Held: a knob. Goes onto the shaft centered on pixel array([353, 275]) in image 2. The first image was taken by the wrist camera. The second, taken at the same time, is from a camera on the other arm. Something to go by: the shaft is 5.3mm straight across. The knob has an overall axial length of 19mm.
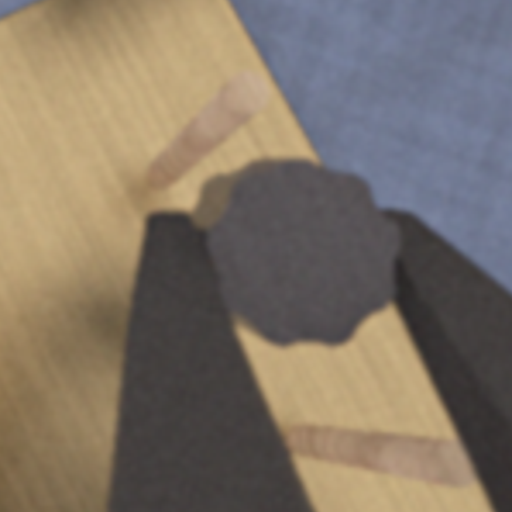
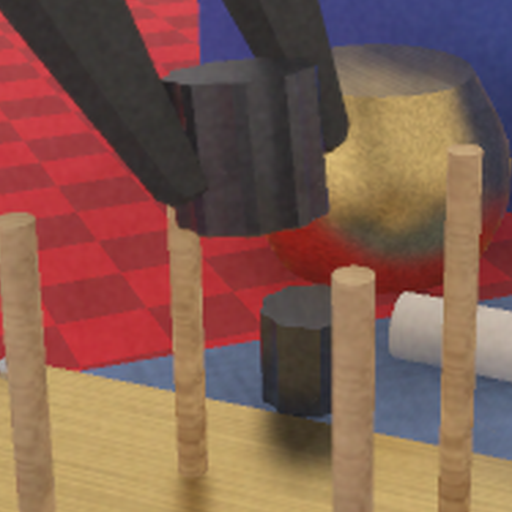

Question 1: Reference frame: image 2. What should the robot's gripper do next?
Tilt the knob's tail end 5° to the right and 8° nearer to the camera, pivoting on its bottom. Shift the knob 12.5 mm to the right and 13.7 mm nearer to the camera. Then push it straight on.
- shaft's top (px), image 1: (247, 92)
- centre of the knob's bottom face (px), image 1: (263, 243)
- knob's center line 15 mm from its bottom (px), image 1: (293, 250)
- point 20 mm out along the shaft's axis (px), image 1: (287, 53)
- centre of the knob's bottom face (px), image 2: (253, 217)
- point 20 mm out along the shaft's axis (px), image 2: (354, 119)
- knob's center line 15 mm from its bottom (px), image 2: (241, 104)
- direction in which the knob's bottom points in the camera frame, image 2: [0.09, 0.98, 0.19]
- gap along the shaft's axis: 2.0 mm
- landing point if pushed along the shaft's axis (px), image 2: (253, 231)
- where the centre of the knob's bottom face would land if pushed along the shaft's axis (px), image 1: (259, 245)
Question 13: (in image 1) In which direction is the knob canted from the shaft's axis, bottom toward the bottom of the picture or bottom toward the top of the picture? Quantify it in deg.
up, 9°
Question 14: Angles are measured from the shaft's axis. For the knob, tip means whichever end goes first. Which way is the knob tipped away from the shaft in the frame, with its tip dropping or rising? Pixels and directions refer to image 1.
rising
